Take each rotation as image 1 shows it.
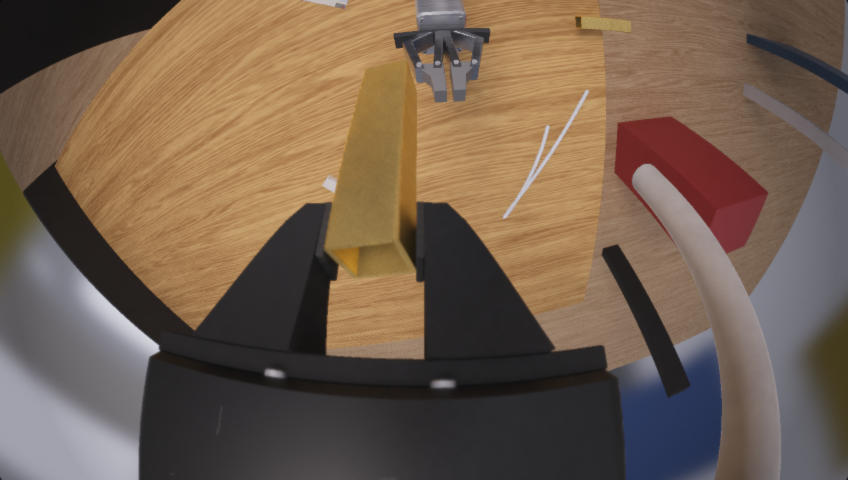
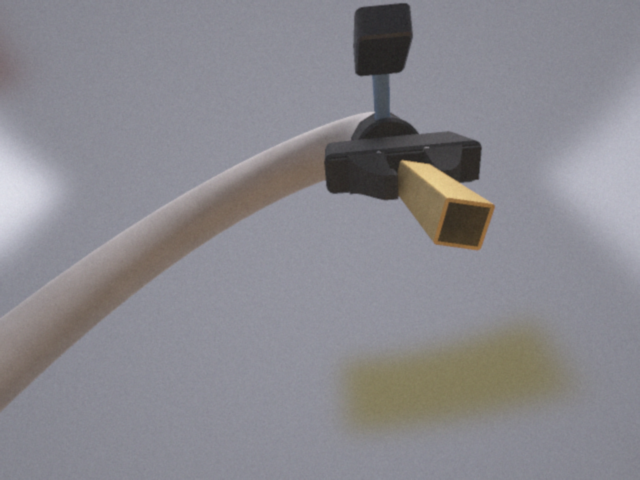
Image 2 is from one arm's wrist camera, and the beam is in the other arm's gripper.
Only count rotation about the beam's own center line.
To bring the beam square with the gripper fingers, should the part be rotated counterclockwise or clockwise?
clockwise
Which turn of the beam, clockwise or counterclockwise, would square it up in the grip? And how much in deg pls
13.5° clockwise
